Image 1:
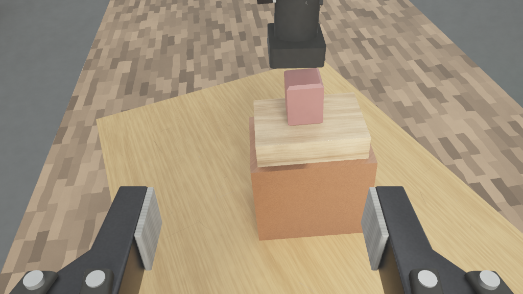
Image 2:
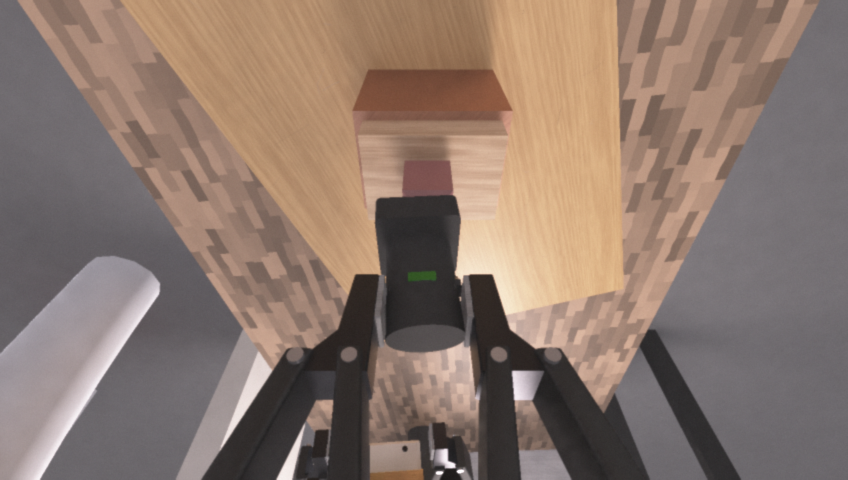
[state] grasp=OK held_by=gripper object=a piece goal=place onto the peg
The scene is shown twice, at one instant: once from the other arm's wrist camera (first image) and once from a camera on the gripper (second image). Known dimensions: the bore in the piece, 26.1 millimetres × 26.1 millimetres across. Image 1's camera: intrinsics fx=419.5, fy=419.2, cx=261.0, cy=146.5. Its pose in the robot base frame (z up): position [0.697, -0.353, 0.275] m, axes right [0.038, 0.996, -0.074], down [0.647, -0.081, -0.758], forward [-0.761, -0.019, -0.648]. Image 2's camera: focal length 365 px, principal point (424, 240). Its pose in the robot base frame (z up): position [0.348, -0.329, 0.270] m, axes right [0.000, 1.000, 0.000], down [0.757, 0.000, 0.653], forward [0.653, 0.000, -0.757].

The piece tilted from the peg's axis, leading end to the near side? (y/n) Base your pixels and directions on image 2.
yes
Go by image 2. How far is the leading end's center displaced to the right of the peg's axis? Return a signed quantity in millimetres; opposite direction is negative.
-5
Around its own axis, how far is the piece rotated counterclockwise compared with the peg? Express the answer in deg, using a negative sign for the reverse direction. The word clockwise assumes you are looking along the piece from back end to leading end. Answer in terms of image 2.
0.0
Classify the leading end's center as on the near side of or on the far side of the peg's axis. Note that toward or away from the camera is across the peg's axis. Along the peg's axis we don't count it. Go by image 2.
near side
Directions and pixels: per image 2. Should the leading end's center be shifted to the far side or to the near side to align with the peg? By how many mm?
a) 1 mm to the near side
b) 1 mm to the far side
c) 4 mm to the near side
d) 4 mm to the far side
d
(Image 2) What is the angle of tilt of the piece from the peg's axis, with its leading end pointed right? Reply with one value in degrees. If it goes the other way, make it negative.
-3.9
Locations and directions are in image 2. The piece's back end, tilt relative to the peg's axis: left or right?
right
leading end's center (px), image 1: (294, 54)
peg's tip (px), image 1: (303, 76)
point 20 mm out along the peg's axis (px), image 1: (302, 49)
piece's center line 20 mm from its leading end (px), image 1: (296, 25)
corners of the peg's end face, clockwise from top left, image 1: (286, 70), (316, 67), (320, 83), (289, 86)
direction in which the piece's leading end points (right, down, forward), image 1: [0.00, 0.73, 0.68]
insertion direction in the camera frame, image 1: [0.07, 0.76, 0.65]
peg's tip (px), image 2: (427, 213)
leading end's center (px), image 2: (416, 226)
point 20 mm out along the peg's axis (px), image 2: (427, 240)
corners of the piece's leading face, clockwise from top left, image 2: (375, 197), (456, 194), (452, 251), (381, 255)
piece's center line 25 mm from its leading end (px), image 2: (420, 267)
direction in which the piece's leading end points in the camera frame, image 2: [-0.07, -0.68, 0.73]
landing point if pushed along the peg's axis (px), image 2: (417, 207)
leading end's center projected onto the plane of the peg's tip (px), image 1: (295, 74)
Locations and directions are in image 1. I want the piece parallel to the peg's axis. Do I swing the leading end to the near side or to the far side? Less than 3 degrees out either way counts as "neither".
neither
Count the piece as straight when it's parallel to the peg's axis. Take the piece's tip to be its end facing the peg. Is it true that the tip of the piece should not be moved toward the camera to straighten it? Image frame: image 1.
No
